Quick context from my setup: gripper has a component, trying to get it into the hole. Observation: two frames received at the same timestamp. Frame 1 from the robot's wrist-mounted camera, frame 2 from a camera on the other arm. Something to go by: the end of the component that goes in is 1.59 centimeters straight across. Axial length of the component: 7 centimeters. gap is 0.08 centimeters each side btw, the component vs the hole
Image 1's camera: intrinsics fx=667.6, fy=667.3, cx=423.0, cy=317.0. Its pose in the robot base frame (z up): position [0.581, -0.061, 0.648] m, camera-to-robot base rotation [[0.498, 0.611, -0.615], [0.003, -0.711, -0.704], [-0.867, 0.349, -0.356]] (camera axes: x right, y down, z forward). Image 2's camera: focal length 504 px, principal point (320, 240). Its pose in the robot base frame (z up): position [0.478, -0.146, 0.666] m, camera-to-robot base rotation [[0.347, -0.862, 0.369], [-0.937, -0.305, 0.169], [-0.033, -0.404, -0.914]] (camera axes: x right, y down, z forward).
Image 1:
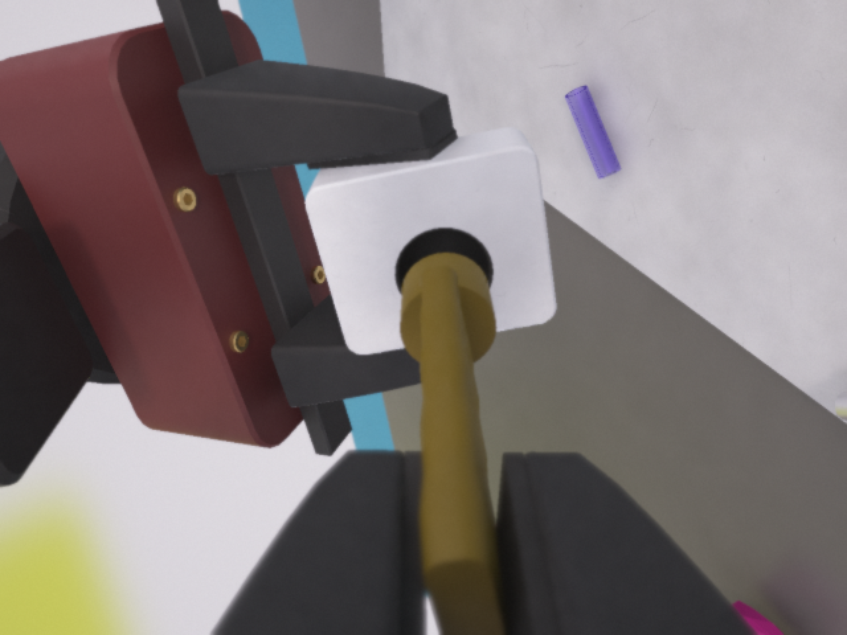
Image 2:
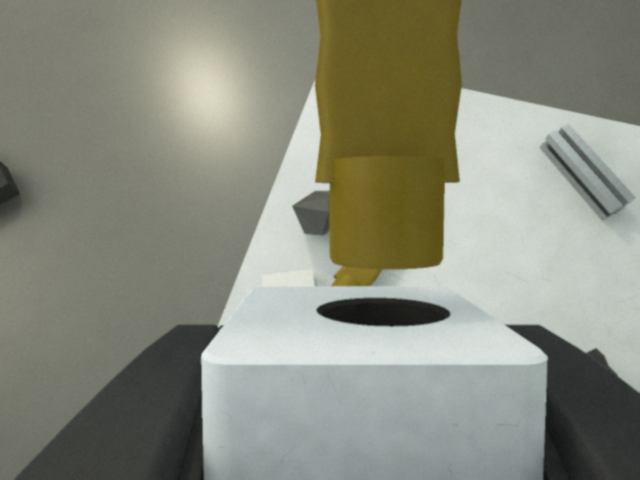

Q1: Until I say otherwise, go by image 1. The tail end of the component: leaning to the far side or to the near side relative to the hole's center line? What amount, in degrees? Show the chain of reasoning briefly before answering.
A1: If it were straight, the component would be seen about 26° from end-on
It's seen about 26° from end-on
Its tail end leans 26 - 26 = 0°
Answer: 0 degrees
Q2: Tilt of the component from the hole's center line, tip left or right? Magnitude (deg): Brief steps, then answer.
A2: Tip at (445, 291)
50 mm back along its center line: (459, 477)
If it were straight, that would be at (459, 477)
The difference has a component of 0.1 px right
At about 8.6 px/mm, that's 0.1 / 8.6 = 0.0 mm
Its tail end leans asin(0.0 / 50) = 0° that way
Answer: 0 degrees
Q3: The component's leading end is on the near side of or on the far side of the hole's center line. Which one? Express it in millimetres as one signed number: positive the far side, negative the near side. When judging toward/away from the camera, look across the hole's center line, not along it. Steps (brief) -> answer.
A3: Image 1: tip at (445, 291), hole at (444, 274)
Image 2: tip at (385, 262), hole at (382, 310)
Let g be the gap along the axis, d the offset away from image 1's camera, and s the offset to the right in image 1
s ≈ 0.0 mm
In image 1 it looks 3.2 mm out along the axis: 0.41 g + 0.91 d = 3.2
In image 2 it looks 6.7 mm out along the axis: 0.98 g + 0.21 s = 6.7
Solving: g = 6.8 mm, d = 0.4 mm
Answer: 0.4
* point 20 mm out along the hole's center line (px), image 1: (447, 323)
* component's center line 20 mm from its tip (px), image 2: (387, 118)
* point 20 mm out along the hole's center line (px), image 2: (383, 168)
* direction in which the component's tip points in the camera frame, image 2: [0.00, 1.00, 0.08]
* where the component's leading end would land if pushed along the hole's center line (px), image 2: (385, 310)
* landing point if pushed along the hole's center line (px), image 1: (444, 276)
